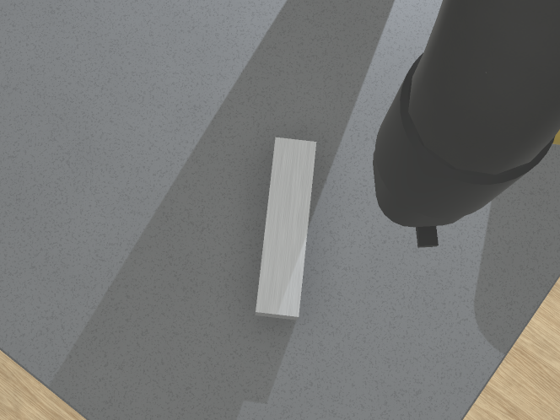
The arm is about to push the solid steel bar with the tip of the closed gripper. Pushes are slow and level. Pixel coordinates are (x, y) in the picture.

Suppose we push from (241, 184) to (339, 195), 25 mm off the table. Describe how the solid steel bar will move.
It slides, and turns clockwise by about 40° (seen from above).
